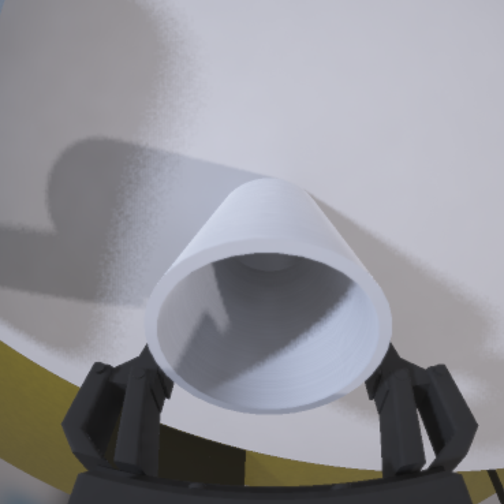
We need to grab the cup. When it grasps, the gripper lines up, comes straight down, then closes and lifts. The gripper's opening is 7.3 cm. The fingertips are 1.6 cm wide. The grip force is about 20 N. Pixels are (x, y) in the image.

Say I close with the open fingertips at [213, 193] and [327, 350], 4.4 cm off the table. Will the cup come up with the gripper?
Yes.
